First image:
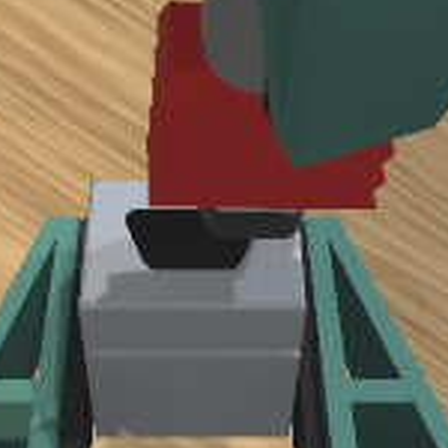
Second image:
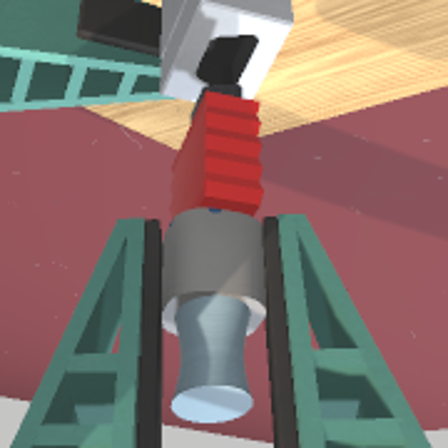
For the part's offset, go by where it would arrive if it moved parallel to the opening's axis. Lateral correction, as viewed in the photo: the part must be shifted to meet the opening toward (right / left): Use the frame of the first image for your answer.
Left
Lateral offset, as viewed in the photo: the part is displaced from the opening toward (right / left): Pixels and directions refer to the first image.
Right
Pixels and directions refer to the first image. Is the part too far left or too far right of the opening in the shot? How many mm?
Right, 5 mm
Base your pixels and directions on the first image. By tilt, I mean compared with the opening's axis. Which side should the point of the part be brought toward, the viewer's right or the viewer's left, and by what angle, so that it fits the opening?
The viewer's right, 5°
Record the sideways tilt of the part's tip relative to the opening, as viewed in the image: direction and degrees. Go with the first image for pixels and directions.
Left, 5°
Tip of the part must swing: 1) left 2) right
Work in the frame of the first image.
2
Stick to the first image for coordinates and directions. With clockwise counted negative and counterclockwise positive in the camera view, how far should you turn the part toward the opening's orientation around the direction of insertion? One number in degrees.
-3°
